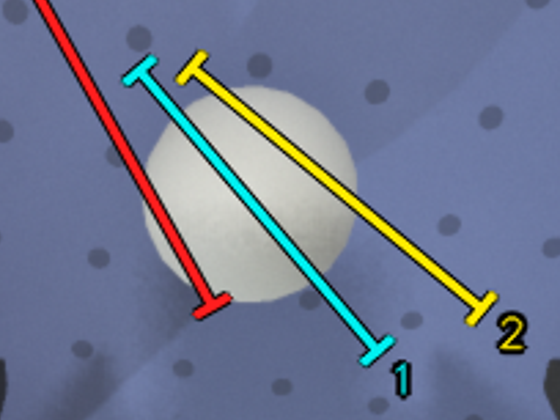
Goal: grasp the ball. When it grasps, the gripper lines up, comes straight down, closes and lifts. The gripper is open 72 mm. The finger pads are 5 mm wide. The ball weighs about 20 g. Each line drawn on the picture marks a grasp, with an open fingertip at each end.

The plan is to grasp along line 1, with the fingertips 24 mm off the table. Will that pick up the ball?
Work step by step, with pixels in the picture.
Open fingertips: (139, 70) and (377, 350)
Way in: clear.
The fingers overlap it by 16 mm from their tips.
Width at the pads: 38 mm
Once gripped, the pads press on it about 10° from head-on.
Weight: about 20 g
Center of mass: (249, 196), 0 mm horizontally from the middle of where it's gripped
The pads can hold that.
Answer: Yes
